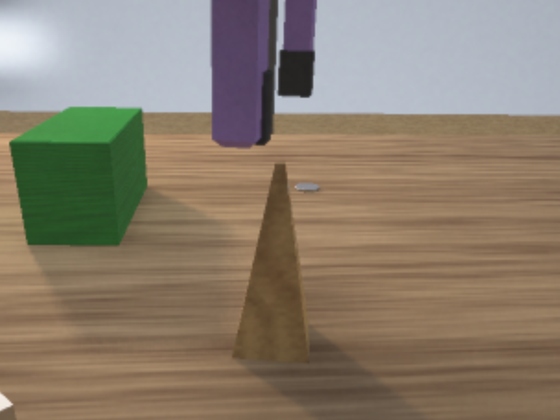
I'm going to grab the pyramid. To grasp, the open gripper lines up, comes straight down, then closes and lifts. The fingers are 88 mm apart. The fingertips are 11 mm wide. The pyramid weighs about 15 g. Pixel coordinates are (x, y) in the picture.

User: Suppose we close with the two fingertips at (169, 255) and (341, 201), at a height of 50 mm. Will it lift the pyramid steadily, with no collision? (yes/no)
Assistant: yes
